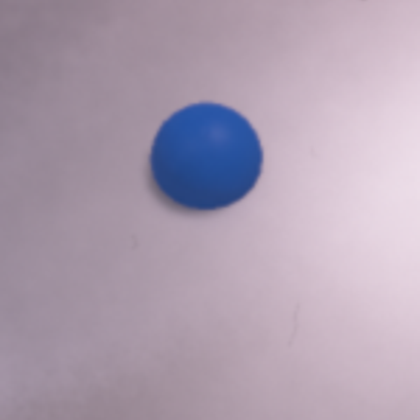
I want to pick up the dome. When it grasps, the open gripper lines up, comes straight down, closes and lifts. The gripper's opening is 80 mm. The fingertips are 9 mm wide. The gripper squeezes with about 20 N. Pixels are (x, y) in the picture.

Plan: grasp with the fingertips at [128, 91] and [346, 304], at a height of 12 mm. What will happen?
It slips out of the fingers as they lift.
